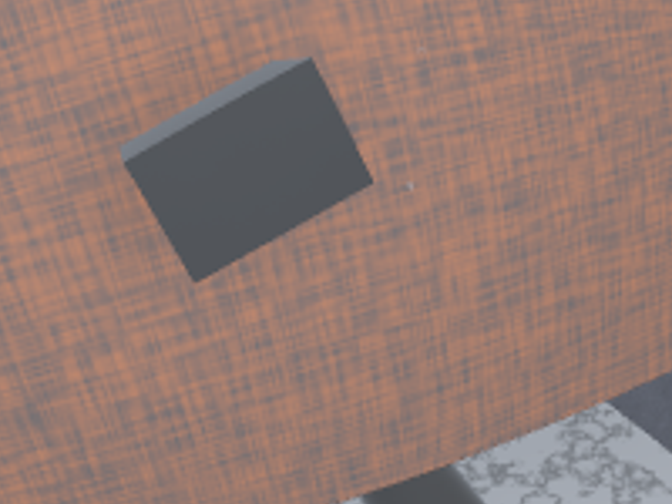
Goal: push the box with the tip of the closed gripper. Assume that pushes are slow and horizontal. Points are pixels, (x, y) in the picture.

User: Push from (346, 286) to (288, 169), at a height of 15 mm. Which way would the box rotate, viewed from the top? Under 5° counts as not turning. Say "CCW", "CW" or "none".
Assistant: CCW
